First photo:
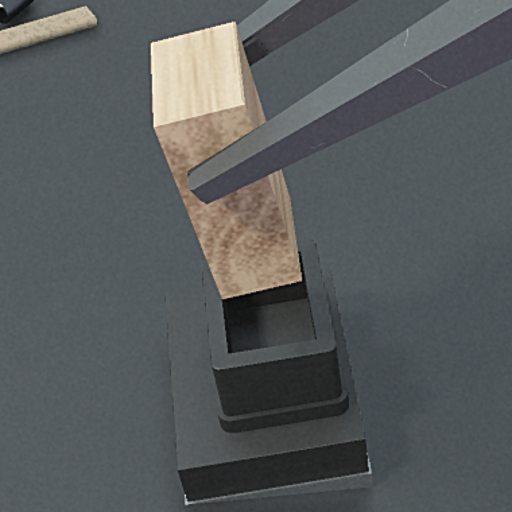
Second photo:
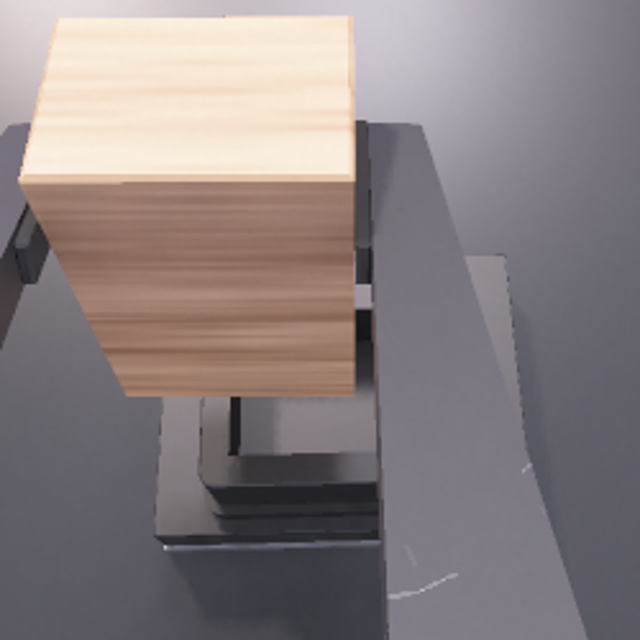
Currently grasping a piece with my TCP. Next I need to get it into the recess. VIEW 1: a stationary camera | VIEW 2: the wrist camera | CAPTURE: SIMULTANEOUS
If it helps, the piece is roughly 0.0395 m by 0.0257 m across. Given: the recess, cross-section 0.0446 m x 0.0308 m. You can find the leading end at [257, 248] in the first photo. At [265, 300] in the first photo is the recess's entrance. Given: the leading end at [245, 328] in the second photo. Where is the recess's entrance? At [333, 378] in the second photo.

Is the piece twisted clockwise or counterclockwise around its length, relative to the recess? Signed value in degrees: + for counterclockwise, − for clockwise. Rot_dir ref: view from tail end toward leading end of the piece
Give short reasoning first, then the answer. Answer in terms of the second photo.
Across its leading end, its midline runs from [140, 329] to [350, 328]
Matched to the recess, that would run from [139, 331] to [349, 326]
So it's rolled about 1° clockwise
Final answer: -1
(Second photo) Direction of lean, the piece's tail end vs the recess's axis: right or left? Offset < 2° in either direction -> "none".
none
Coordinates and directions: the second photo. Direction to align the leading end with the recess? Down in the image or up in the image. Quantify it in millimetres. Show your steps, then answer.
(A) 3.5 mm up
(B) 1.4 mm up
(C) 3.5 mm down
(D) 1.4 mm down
Leading end at [245, 328], recess at [333, 378]
Gap along the axis ≈ 40.0 mm
Pushed straight in, it lands at [261, 384]
Its miss has a component of 6.3 px down in the image
Scale that way ≈ 4.65 px/mm
Offset = 6.3 / 4.65 = 1.4 mm
Final answer: B
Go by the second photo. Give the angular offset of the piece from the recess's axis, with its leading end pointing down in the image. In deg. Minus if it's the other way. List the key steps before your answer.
Leading end at [245, 328]
50 mm back along its center line: [214, 182]
If it were straight, that would be at [213, 219]
The difference has a component of 37.9 px up in the image
At about 6.57 px/mm, that's 37.9 / 6.57 = 5.8 mm
Its tail end leans asin(5.8 / 50) = 7° that way, so its leading end points down in the image
Final answer: +7
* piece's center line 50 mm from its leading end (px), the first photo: [215, 129]
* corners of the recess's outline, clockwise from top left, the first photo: [217, 265], [300, 251], [316, 339], [228, 353]
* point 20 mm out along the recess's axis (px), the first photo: [258, 260]
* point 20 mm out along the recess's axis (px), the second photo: [332, 352]
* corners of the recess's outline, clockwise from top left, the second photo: [232, 312], [431, 307], [441, 449], [228, 455]
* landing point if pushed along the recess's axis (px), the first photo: [273, 332]
